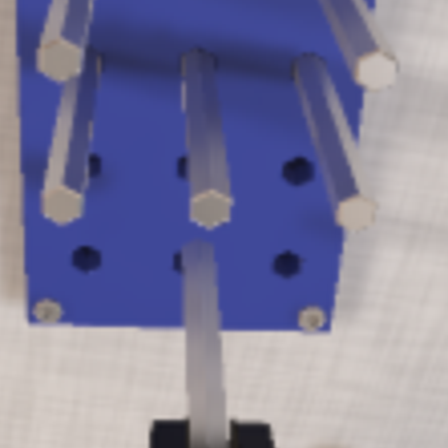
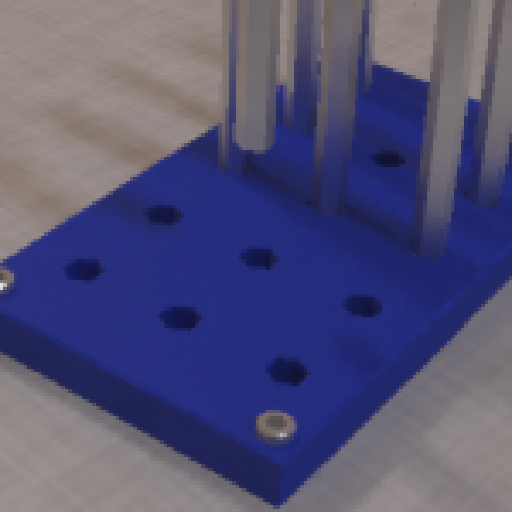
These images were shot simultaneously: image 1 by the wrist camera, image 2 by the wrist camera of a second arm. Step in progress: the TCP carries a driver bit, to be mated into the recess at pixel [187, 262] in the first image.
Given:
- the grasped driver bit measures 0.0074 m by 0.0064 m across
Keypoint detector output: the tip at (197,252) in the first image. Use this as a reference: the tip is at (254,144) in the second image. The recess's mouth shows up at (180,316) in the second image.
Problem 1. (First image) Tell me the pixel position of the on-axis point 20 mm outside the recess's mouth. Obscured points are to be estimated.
(189,312)

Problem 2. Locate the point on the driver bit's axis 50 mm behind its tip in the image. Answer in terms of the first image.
(206,414)

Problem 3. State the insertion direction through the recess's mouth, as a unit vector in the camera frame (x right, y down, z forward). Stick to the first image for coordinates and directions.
[0.04, -0.53, 0.85]

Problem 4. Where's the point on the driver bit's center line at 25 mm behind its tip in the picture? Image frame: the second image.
(258,19)

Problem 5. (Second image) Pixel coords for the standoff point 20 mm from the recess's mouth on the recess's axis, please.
(182,226)

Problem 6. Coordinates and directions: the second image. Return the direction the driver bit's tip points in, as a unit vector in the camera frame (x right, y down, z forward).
[0.08, 0.74, 0.67]

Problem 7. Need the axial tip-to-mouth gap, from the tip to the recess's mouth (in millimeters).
27.7 mm

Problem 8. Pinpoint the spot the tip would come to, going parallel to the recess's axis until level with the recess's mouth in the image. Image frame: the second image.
(248,268)

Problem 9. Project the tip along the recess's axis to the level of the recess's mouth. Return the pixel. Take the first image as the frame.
(193,186)

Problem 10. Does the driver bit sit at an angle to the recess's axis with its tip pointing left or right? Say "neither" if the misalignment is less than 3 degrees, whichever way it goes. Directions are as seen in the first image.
neither

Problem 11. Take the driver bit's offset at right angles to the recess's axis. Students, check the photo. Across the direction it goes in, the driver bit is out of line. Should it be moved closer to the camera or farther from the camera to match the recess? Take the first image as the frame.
Farther

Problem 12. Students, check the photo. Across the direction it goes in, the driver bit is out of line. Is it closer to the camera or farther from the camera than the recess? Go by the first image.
Closer

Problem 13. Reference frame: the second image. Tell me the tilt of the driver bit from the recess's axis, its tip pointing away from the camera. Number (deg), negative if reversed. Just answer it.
0

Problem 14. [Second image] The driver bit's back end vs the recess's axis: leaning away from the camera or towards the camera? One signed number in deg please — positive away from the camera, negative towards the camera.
0
